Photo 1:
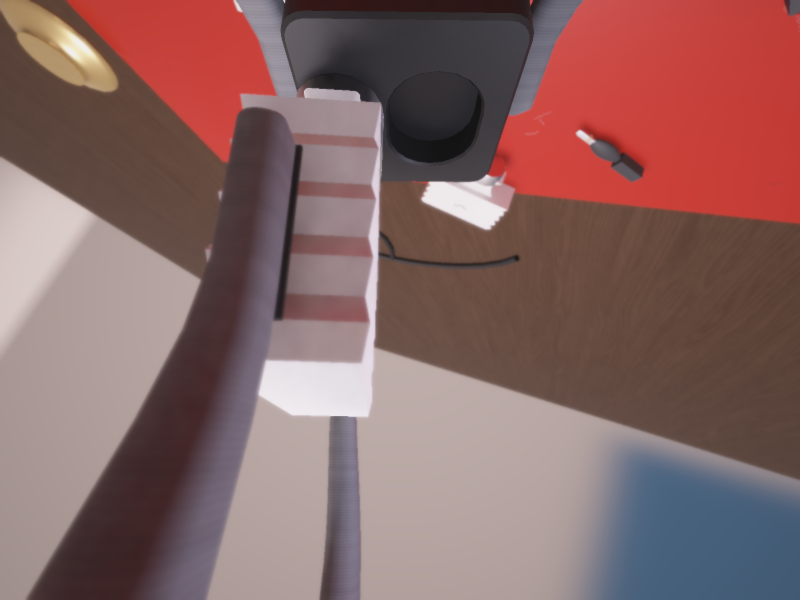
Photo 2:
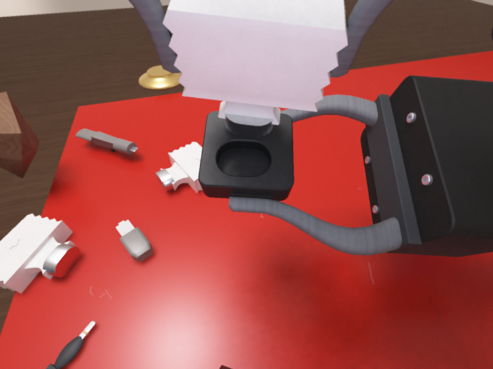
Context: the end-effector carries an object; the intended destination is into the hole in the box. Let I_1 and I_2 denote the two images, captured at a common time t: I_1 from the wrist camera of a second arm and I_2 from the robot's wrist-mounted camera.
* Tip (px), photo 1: (340, 122)
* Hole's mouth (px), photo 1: (433, 125)
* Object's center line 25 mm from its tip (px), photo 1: (331, 220)
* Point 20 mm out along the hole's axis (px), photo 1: (434, 203)
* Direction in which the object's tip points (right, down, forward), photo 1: [0.02, -0.93, 0.37]
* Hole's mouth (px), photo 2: (243, 157)
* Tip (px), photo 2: (248, 122)
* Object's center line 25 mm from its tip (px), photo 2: (251, 86)
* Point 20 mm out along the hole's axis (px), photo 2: (243, 133)
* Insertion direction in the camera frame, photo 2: [0.00, 0.40, 0.92]
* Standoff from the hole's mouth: 1.0 mm
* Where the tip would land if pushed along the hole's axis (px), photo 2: (248, 123)
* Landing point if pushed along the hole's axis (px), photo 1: (341, 119)
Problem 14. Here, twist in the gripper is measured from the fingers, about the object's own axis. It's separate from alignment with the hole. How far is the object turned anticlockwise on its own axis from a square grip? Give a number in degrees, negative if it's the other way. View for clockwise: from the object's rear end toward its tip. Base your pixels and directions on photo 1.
-4
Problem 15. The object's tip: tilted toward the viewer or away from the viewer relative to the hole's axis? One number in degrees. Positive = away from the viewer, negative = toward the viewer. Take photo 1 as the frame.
2
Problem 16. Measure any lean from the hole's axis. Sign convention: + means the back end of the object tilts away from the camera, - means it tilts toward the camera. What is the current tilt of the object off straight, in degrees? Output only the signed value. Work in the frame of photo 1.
-2
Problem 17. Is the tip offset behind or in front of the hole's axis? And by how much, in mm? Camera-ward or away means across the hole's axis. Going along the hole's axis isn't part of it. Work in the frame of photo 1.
0.5 mm in front
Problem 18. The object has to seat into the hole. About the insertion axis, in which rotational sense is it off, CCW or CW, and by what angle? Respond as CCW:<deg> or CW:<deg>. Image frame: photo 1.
CW:3
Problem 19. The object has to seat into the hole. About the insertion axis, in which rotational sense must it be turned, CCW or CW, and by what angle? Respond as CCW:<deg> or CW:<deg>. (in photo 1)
CCW:3
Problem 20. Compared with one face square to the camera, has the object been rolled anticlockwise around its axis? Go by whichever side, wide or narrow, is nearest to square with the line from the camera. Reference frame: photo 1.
Yes
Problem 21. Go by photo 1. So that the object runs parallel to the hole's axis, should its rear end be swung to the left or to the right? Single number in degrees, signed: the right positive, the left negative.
0
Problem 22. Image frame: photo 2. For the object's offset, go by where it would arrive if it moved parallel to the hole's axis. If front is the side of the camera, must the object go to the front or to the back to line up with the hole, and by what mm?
To the front, 20.2 mm.
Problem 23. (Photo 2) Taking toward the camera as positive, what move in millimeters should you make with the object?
20.2 mm
